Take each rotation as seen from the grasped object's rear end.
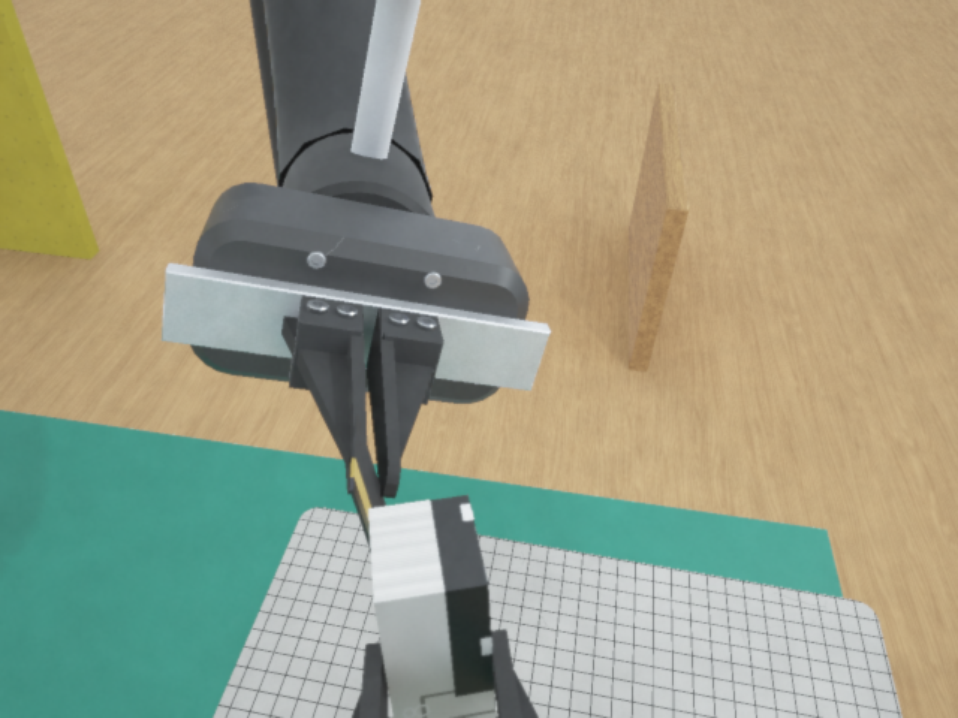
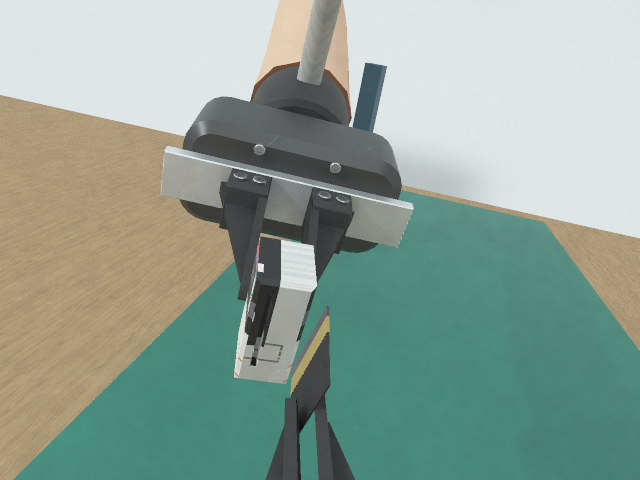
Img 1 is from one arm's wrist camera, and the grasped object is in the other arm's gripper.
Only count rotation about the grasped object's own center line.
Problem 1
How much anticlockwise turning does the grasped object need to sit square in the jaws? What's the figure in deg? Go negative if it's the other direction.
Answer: 25

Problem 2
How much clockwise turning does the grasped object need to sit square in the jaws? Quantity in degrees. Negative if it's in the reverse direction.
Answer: -25
